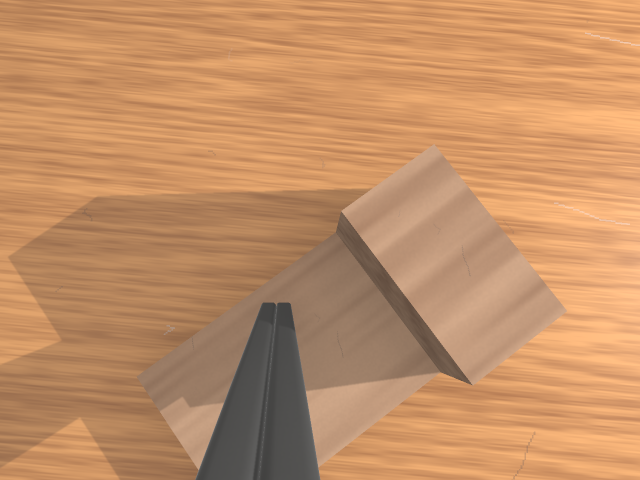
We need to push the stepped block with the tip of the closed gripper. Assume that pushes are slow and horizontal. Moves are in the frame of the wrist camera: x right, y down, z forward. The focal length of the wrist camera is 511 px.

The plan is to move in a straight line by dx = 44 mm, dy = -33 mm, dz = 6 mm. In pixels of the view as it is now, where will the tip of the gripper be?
[433, 198]

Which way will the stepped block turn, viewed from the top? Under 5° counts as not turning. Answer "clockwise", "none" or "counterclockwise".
clockwise

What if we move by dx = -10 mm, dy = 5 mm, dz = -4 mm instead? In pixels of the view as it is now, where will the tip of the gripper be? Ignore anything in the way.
[239, 337]

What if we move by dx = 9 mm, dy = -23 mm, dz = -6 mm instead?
[310, 232]

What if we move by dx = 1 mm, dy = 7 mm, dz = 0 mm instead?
[279, 341]
